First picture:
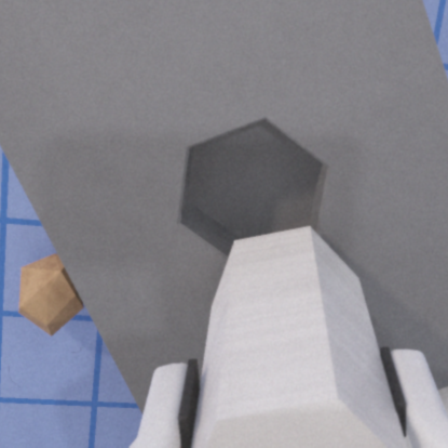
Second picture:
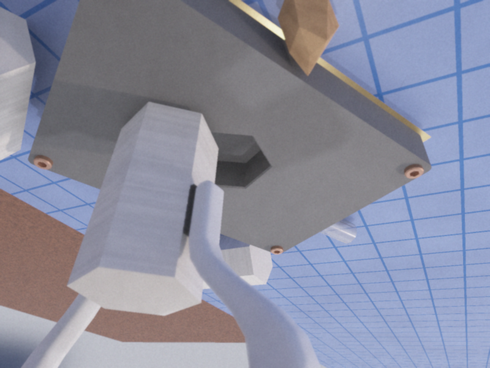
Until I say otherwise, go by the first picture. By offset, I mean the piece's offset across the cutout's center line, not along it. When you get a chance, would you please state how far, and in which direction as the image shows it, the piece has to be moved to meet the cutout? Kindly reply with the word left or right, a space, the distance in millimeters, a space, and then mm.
left 6.8 mm
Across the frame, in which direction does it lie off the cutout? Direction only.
right
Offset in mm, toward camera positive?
-22.4 mm
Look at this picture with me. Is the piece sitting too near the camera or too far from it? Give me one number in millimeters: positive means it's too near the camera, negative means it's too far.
-22.4 mm
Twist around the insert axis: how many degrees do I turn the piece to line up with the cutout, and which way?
10°, counterclockwise
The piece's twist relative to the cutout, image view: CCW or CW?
CW
